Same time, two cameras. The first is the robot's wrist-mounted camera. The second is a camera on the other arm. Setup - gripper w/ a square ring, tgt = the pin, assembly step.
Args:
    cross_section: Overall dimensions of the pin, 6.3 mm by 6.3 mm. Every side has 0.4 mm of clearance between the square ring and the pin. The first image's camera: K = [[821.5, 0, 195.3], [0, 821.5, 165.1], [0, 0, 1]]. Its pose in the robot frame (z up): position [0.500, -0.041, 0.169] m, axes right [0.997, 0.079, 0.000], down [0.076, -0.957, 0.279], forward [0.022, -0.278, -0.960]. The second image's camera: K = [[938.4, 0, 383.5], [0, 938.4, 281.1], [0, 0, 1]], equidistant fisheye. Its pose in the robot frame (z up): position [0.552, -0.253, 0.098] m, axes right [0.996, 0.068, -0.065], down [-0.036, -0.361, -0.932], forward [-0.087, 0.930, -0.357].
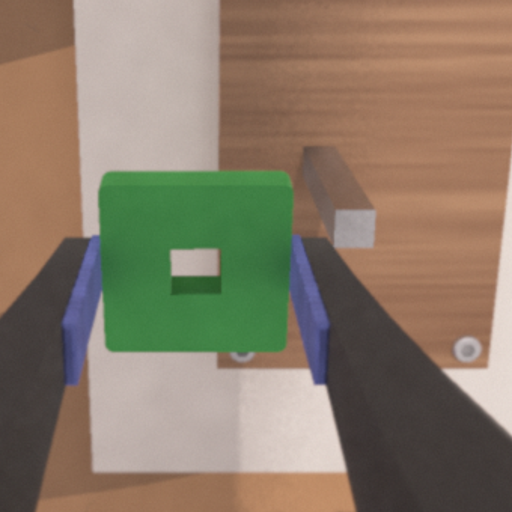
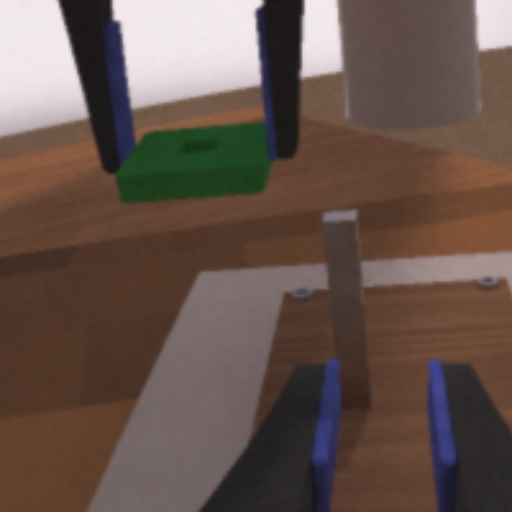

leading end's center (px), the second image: (202,173)
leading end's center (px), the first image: (195,254)
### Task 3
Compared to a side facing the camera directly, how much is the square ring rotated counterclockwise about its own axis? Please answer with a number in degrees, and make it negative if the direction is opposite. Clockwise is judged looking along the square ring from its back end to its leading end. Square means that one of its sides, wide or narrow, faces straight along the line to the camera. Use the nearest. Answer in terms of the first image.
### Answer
0
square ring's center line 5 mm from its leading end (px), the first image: (195,270)
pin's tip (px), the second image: (339,215)
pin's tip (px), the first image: (354,229)
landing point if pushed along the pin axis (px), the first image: (195,229)
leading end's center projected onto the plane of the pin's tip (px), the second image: (209,225)
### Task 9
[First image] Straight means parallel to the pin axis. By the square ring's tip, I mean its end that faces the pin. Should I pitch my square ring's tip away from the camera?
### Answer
Yes.
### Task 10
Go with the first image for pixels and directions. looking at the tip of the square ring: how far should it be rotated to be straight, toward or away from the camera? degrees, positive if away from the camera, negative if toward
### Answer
+5°
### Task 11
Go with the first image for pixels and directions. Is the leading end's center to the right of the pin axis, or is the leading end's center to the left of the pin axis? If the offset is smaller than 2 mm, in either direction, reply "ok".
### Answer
left
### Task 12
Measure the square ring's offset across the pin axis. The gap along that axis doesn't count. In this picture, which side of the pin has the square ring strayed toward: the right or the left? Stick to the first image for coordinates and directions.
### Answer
It has strayed toward the left.
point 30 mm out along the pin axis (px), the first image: (400,315)
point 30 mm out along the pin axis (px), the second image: (327,58)
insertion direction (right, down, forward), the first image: [0.00, -0.28, 0.96]
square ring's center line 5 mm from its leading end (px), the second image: (199,148)
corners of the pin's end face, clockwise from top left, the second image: (324,212), (356,210), (356,219), (322,222)
